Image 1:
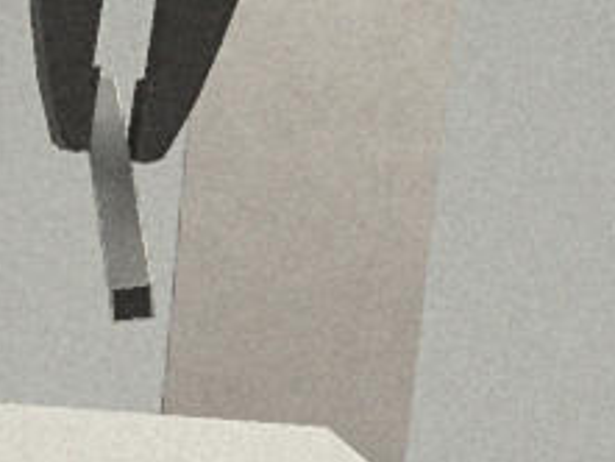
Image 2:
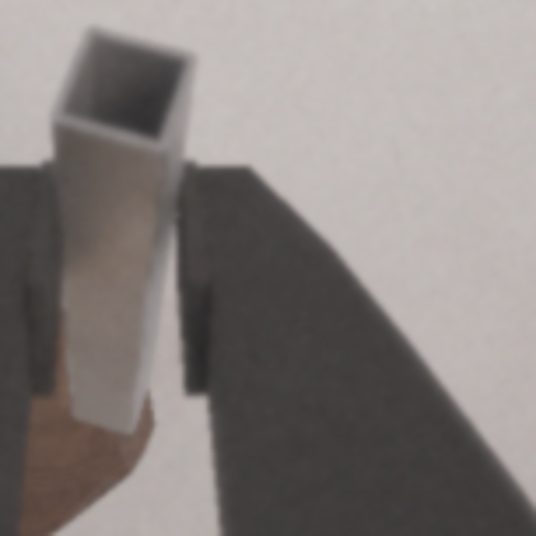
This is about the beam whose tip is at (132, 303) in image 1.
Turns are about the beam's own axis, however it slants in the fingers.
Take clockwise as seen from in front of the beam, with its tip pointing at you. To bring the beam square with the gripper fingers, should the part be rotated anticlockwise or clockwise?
clockwise
